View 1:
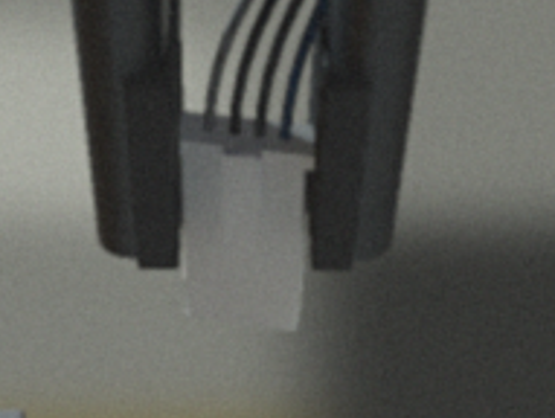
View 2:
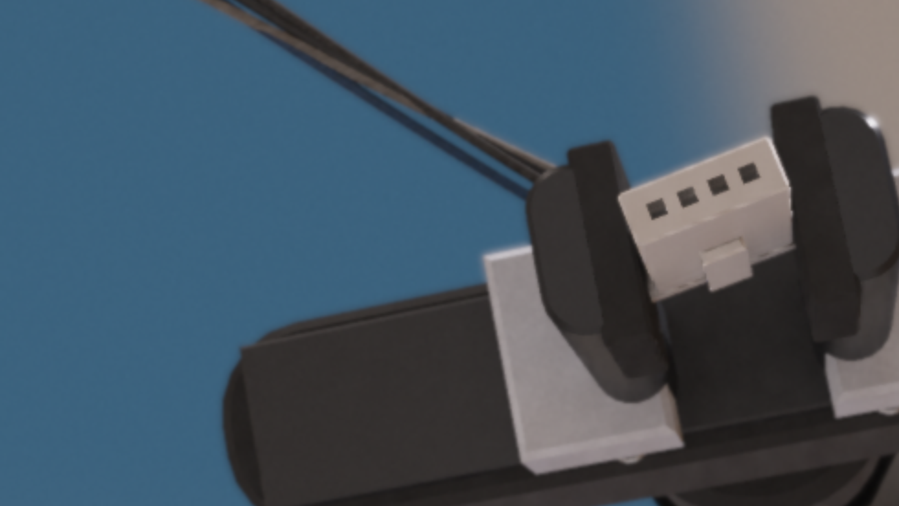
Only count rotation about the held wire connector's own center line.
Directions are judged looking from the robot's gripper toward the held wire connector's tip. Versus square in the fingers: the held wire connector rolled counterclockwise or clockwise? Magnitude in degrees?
Clockwise, 10 degrees

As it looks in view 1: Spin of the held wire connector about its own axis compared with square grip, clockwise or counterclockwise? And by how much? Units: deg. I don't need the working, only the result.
Clockwise, 10 degrees

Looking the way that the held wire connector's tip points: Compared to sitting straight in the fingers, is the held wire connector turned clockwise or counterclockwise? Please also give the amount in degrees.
Clockwise, 10 degrees

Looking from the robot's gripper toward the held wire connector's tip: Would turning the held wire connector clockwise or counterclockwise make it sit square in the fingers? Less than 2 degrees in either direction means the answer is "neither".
Counterclockwise
